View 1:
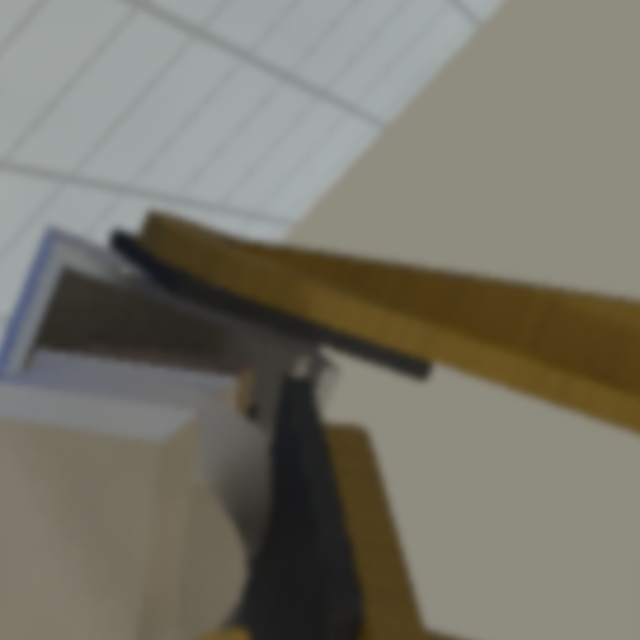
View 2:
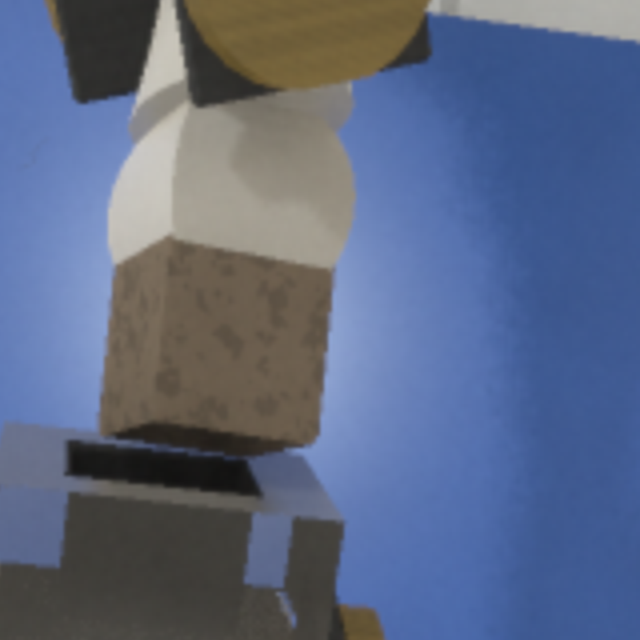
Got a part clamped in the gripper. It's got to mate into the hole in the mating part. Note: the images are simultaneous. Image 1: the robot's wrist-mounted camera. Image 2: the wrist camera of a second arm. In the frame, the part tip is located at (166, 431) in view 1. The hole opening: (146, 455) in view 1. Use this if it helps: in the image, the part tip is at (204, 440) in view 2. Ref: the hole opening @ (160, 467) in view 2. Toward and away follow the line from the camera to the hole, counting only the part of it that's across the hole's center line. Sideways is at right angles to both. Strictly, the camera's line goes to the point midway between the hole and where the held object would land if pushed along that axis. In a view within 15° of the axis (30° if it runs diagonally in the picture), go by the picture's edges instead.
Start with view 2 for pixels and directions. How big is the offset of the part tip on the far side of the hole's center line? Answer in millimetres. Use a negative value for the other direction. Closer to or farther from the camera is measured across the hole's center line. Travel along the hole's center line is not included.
0.0

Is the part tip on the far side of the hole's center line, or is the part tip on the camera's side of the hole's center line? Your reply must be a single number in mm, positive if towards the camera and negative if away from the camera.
0.0

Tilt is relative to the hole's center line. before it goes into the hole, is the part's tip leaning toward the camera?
yes

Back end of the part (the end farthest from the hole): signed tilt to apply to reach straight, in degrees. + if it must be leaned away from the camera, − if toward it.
-18°

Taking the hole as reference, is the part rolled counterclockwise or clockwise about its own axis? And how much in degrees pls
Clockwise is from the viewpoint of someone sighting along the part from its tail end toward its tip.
15° counterclockwise

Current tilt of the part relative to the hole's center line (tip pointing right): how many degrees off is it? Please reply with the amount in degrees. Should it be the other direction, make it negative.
+1

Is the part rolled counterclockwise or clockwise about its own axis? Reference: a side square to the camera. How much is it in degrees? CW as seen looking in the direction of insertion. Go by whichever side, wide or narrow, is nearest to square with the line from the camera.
21° counterclockwise
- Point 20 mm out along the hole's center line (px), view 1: (171, 517)
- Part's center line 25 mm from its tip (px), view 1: (110, 470)
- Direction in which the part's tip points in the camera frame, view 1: [0.21, -0.10, 0.97]
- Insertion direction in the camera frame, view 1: [-0.07, -0.22, 0.97]
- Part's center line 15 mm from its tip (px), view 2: (221, 263)
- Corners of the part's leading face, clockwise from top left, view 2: (101, 436), (154, 420), (312, 445), (247, 458)
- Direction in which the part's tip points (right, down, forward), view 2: [-0.10, 0.99, -0.06]
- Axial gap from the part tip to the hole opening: 2.7 mm
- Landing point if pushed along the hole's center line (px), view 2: (200, 472)
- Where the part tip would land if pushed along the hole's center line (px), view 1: (163, 424)
